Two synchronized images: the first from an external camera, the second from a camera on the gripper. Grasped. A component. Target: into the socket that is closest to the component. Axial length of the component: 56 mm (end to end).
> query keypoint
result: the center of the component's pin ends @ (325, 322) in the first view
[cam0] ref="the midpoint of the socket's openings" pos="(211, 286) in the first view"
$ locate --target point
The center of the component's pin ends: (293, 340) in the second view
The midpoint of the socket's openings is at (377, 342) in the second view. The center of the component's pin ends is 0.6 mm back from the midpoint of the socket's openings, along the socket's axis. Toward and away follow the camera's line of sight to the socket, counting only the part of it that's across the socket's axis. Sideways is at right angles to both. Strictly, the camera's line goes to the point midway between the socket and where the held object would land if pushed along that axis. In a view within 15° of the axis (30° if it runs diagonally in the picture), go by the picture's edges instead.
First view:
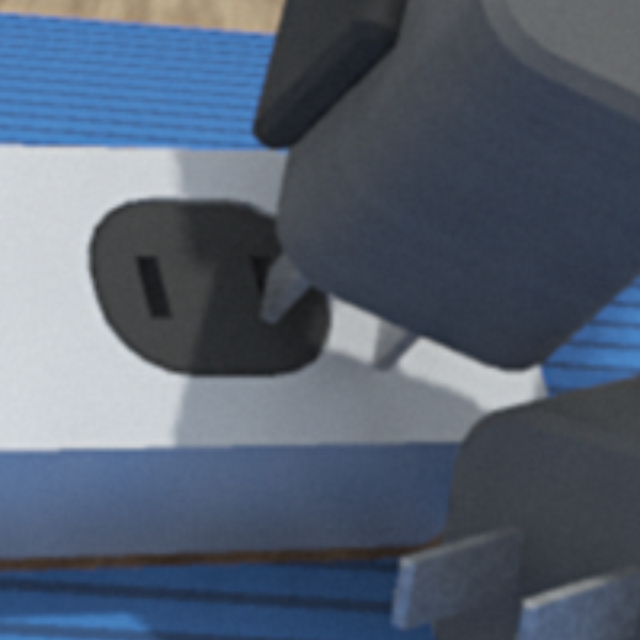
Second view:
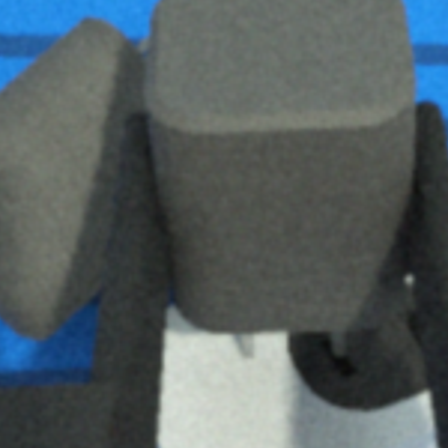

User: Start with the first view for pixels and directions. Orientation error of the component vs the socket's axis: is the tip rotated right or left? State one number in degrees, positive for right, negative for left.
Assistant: -4
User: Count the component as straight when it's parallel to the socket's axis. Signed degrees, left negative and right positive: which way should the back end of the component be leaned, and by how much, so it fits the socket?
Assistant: -4°
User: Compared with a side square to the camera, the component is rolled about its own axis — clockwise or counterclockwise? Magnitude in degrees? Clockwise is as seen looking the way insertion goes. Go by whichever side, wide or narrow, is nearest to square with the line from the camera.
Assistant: 26° counterclockwise
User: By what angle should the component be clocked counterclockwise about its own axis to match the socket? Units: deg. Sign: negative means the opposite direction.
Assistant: 24
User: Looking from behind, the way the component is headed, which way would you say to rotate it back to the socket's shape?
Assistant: Counterclockwise.
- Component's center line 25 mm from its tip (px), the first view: (459, 185)
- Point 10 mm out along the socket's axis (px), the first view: (252, 229)
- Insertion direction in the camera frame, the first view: [-0.29, 0.40, 0.87]
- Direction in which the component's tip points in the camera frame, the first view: [-0.36, 0.37, 0.86]
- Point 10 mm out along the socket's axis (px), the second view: (383, 297)
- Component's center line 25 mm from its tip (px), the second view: (287, 221)
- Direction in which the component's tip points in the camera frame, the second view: [0.04, 0.73, 0.68]
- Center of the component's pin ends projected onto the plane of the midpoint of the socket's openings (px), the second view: (293, 343)
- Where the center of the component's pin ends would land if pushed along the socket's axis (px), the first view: (322, 326)
